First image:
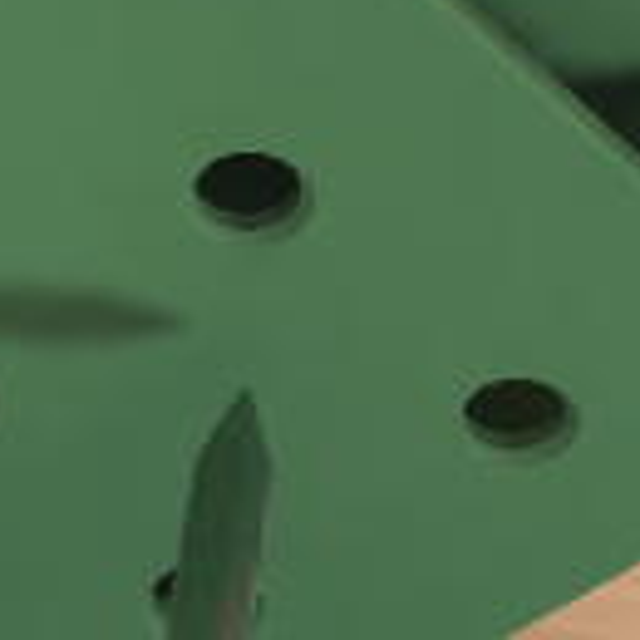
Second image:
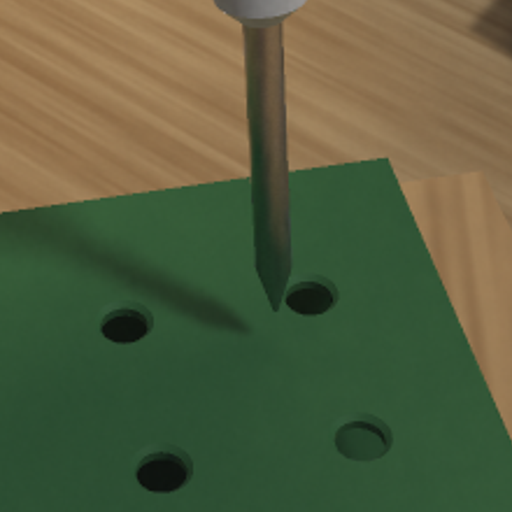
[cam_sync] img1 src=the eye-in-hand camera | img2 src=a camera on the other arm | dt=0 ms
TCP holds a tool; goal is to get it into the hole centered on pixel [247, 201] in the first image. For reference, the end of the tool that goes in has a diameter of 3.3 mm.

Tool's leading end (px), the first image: [245, 391]
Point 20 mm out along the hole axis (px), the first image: [265, 584]
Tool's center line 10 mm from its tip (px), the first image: [219, 560]
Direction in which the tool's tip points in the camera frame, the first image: [0.14, -0.46, 0.87]
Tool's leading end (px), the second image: [275, 310]
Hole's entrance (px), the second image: [308, 294]
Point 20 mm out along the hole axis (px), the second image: [319, 135]
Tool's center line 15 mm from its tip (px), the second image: [269, 172]
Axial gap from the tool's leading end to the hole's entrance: 4.1 mm
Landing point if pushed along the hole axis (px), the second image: [274, 340]
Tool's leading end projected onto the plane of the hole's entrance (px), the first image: [242, 319]
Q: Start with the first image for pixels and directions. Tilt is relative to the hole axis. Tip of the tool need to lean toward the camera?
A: Yes
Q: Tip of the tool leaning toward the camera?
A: No
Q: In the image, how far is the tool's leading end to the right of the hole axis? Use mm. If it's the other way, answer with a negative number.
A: -0.4
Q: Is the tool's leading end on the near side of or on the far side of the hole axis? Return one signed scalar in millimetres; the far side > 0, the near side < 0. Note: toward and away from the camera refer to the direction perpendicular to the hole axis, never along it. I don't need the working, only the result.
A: 7.0
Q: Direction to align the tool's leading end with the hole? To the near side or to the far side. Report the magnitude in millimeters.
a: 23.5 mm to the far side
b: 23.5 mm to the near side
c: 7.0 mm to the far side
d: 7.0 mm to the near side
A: d
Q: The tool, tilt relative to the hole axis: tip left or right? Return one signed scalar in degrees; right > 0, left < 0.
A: 7.7
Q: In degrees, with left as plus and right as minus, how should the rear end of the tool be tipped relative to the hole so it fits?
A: -7.7°
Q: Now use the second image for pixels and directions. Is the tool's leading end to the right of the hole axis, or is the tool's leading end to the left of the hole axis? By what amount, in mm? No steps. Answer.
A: Left, 3.0 mm
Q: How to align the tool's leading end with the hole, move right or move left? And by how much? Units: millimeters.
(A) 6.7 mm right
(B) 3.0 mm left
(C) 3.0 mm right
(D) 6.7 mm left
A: C
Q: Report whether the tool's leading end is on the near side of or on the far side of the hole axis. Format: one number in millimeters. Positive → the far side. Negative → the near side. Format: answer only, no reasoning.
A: -6.3
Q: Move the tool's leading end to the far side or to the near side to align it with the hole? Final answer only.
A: Far side
